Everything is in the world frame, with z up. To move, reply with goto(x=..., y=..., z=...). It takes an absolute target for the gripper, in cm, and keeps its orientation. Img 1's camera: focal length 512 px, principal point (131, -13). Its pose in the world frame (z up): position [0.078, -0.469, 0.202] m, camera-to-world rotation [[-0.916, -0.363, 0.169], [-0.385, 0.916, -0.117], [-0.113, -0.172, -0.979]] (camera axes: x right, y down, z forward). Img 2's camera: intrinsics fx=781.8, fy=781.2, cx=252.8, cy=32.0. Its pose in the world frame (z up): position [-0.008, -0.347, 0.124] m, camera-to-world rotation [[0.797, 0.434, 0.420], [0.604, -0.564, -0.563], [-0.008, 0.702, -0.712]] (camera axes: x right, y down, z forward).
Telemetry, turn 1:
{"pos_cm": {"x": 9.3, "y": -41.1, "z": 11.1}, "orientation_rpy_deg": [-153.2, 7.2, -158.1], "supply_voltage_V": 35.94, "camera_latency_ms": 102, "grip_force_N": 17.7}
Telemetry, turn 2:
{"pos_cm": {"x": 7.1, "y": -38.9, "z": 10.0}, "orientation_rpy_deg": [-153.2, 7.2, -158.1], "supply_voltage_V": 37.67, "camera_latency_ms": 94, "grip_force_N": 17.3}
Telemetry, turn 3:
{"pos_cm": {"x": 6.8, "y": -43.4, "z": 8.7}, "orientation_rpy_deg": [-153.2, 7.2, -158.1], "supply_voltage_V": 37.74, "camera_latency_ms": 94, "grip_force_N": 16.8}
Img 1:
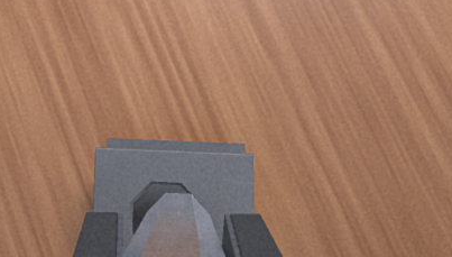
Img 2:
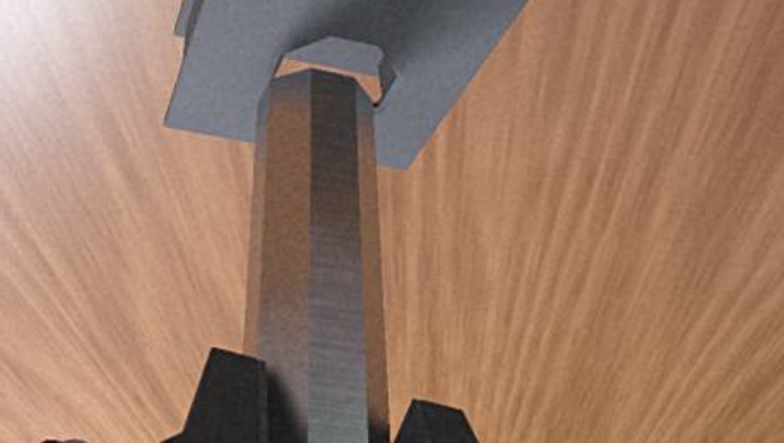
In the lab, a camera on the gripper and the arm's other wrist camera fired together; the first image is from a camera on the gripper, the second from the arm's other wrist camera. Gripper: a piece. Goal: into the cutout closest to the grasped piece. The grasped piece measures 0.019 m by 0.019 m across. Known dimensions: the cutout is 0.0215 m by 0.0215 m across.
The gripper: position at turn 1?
{"x": 9.3, "y": -41.1, "z": 11.1}

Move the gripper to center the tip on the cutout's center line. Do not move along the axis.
goto(x=7.2, y=-43.3, z=8.7)

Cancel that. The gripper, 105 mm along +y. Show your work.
Now at {"x": 6.8, "y": -43.4, "z": 8.7}
Move by {"x": 0.0, "y": 10.5, "z": 0.0}
x: 6.8 + 0.0 = 6.8
y: -43.4 + 10.5 = -32.9
z: 8.7 + 0.0 = 8.7
Final answer: goto(x=6.8, y=-32.9, z=8.7)
